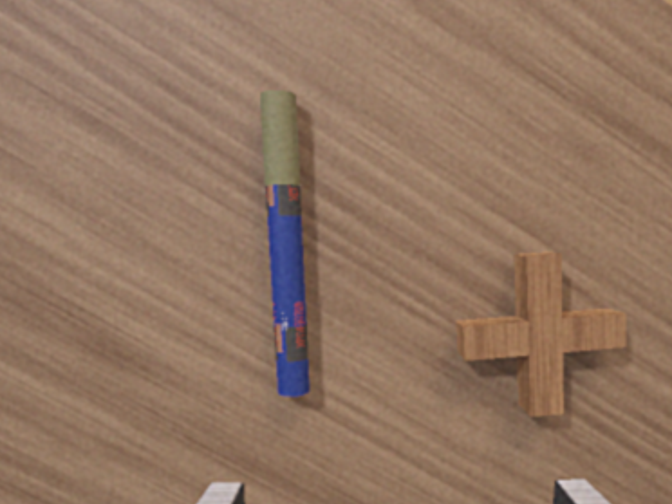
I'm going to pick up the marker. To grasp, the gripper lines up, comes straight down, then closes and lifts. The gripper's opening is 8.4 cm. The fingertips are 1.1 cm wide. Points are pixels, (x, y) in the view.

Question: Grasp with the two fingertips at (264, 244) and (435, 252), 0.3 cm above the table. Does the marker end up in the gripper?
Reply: Yes.
